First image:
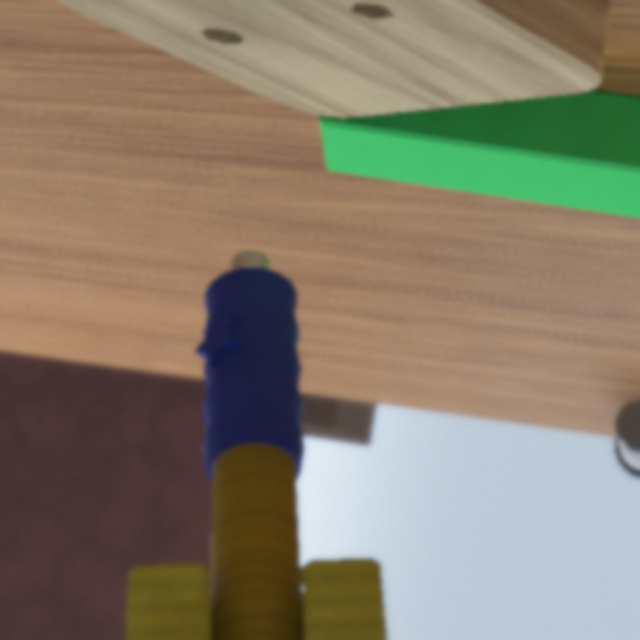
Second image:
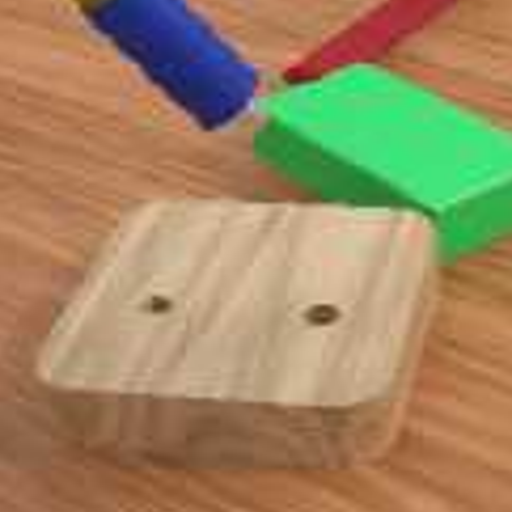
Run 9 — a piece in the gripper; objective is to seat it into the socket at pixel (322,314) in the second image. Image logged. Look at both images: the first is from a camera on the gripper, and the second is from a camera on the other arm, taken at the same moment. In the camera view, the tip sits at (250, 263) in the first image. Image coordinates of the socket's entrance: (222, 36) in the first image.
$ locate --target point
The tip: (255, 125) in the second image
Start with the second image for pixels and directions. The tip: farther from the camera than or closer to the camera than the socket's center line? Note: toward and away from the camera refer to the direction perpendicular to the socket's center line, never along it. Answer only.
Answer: farther
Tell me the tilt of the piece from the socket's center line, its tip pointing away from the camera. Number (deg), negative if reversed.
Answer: 7
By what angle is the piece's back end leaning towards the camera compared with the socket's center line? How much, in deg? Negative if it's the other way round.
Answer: 7
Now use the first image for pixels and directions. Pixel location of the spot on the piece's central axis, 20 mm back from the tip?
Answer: (253, 410)
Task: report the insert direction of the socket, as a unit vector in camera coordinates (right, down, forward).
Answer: [0.17, -0.95, 0.26]
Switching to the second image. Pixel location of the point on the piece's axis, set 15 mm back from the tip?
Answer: (176, 49)
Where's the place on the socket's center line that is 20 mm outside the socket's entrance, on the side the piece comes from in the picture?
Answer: (309, 181)
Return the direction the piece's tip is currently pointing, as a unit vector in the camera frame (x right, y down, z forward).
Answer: [0.59, 0.49, 0.64]
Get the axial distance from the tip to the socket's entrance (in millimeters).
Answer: 25.7
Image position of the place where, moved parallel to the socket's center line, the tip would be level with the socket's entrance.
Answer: (275, 295)
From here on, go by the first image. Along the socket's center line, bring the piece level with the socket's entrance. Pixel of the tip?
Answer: (290, 41)
